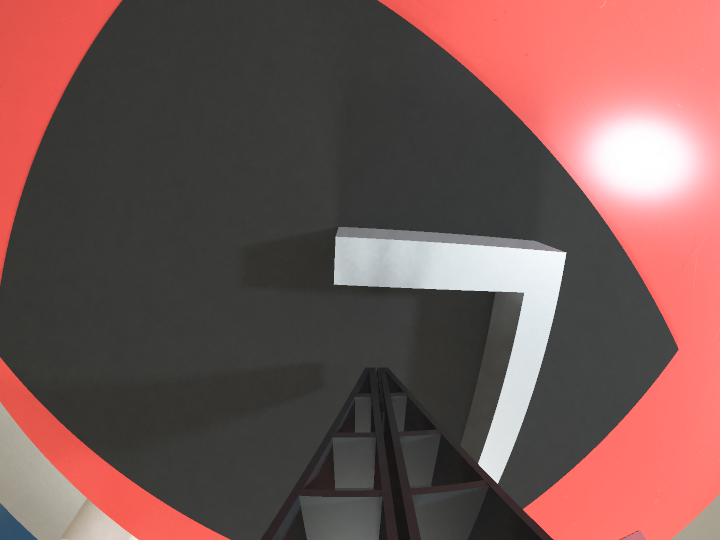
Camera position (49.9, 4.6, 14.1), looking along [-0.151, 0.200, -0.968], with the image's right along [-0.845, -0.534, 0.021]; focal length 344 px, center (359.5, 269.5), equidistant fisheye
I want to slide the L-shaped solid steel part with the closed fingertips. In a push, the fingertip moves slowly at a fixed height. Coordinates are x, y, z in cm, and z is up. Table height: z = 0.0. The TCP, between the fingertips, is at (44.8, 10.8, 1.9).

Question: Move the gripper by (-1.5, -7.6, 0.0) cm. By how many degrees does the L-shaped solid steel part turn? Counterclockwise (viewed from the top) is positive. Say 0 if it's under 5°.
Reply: -15
